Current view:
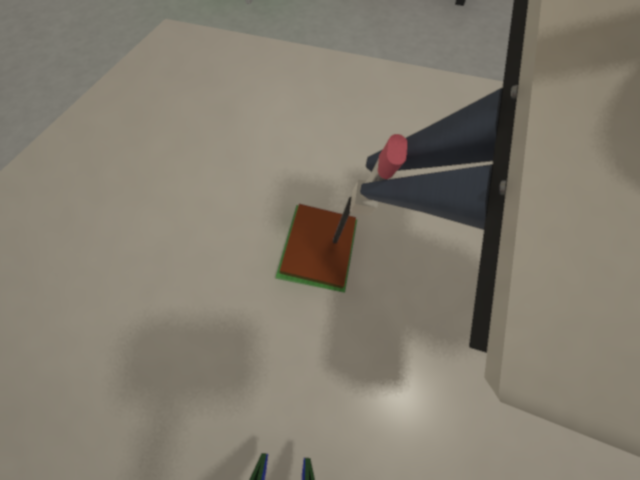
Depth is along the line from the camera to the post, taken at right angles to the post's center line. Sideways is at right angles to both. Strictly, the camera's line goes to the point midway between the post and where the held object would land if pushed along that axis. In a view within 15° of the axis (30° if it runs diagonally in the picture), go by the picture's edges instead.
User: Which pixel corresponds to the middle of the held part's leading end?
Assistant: (361, 202)

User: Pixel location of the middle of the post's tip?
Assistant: (351, 200)

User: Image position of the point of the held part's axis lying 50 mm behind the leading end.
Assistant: (385, 166)

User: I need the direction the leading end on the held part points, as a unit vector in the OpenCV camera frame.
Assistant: [-0.06, 0.22, 0.97]

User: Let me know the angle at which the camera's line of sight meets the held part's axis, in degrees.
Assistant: 23°

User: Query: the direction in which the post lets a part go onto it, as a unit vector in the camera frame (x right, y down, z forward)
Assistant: [-0.10, 0.42, 0.90]

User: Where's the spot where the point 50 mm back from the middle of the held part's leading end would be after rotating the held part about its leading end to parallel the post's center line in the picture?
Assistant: (387, 147)

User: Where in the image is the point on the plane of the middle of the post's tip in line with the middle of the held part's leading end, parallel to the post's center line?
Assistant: (360, 205)

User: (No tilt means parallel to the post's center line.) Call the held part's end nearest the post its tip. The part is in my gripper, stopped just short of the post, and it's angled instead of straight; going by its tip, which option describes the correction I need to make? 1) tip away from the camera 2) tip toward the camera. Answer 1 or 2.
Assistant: 2

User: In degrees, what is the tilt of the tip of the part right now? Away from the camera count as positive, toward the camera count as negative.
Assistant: +12°

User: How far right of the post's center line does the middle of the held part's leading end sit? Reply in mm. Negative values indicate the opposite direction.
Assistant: 6.5

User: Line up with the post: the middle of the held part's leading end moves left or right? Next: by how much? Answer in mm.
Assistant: left, 6.5 mm

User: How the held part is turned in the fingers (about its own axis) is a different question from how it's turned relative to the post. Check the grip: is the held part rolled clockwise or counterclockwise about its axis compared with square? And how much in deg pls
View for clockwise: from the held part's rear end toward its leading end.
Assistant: counterclockwise, 4°

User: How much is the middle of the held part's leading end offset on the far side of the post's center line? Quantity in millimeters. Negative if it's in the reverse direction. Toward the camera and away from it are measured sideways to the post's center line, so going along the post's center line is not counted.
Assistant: -1.4
